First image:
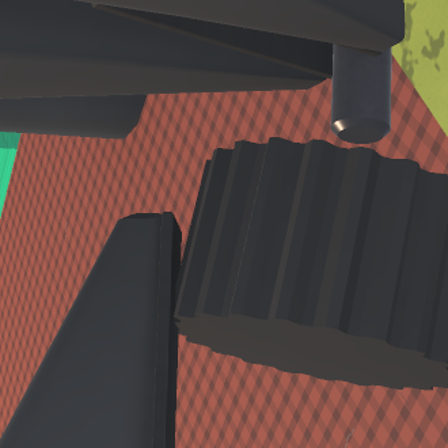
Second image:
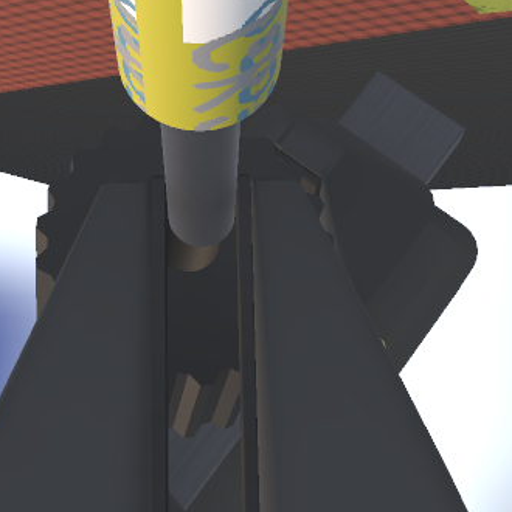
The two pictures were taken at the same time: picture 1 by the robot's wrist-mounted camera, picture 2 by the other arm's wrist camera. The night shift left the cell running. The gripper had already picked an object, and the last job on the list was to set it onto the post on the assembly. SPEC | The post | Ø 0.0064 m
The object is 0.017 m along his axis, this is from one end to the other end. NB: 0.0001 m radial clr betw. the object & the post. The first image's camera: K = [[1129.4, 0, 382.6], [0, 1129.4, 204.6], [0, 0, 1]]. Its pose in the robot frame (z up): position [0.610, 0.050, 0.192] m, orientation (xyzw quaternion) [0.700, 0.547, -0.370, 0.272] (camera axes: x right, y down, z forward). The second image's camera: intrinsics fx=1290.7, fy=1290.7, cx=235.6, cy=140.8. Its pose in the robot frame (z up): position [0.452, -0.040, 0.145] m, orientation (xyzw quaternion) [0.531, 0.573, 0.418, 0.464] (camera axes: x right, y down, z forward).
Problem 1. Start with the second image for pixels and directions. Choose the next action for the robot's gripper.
Tilt the object's back end 6.5 degrees right and 6.7 degrees away from the camera, pivoting on its leading end. Shift the object 1.6 mm right. Then guide it straight on.
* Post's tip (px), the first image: (360, 135)
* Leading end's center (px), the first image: (347, 195)
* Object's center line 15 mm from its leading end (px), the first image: (320, 332)
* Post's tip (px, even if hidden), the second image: (201, 217)
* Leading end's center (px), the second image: (186, 241)
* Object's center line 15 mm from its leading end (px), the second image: (173, 298)
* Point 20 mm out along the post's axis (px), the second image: (202, 276)
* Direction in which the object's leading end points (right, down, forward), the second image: [0.13, -0.49, -0.86]
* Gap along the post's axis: 6.4 mm
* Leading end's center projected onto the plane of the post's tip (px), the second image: (185, 220)
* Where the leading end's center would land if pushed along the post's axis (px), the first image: (349, 138)
